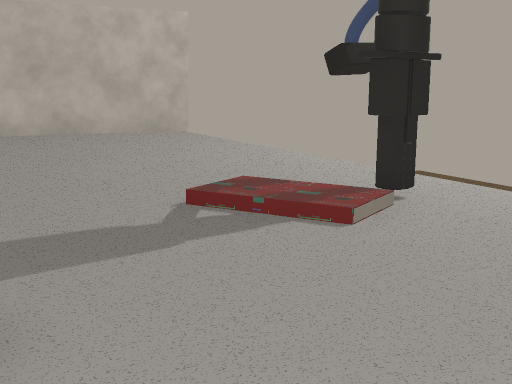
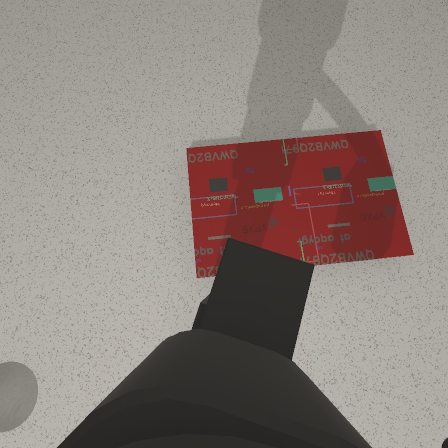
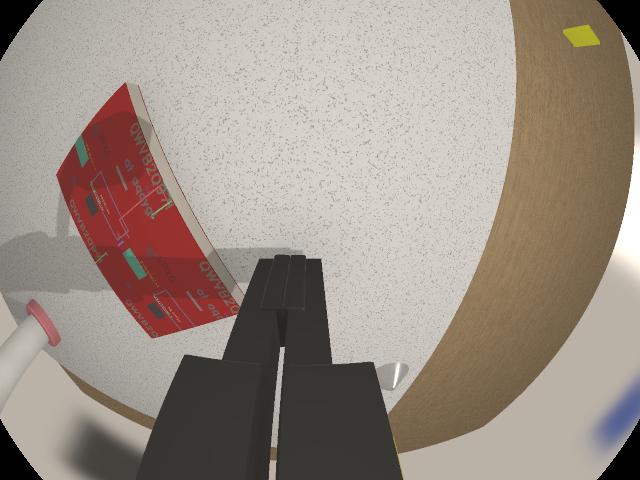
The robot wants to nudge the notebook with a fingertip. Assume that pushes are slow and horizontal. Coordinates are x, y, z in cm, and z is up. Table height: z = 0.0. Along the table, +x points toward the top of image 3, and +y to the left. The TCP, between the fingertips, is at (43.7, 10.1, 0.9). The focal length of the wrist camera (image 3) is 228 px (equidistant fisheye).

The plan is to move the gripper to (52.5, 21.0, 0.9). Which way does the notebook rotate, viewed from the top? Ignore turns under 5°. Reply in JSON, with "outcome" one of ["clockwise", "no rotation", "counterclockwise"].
{"outcome": "counterclockwise"}

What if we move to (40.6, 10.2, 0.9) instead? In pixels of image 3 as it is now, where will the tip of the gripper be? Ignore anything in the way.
(292, 315)

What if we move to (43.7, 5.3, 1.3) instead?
(379, 274)

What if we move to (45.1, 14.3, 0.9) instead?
(212, 250)
